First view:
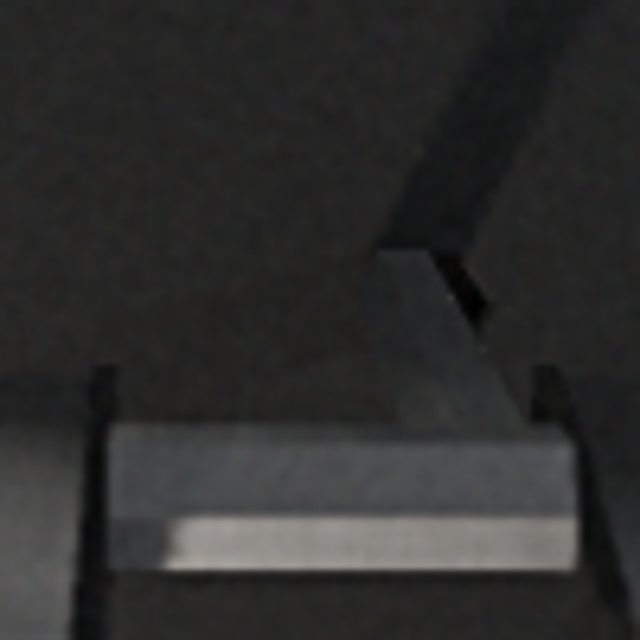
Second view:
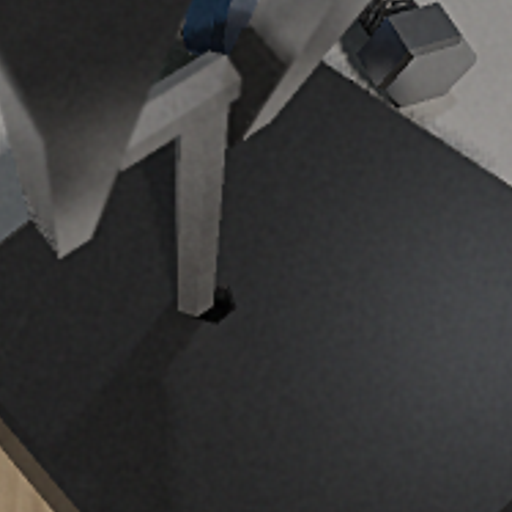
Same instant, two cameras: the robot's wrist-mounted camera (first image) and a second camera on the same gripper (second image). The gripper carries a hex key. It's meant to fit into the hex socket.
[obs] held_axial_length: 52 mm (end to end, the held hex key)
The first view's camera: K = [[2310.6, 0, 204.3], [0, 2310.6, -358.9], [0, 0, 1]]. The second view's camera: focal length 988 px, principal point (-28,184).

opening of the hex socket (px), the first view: (436,306)
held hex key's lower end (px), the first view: (402,290)
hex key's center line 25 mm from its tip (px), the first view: (441,375)
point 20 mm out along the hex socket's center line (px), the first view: (452,375)
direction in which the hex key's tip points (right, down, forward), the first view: [0.00, 0.09, 1.00]
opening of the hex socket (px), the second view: (210,301)
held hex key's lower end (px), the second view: (193,300)
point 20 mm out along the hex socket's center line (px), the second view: (209,234)
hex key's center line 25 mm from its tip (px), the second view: (197,207)
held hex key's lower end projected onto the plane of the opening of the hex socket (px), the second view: (193,303)
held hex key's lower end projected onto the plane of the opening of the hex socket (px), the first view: (402,287)
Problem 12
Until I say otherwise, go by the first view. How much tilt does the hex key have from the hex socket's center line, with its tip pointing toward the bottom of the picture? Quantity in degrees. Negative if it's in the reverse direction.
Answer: 0
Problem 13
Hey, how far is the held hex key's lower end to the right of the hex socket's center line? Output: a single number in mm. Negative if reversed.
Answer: -2
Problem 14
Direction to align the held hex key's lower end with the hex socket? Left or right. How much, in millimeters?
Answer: 2 mm right
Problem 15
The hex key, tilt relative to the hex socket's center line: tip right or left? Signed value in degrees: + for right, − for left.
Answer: -3
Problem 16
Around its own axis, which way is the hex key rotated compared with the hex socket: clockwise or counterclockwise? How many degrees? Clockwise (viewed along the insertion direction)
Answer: 5° clockwise
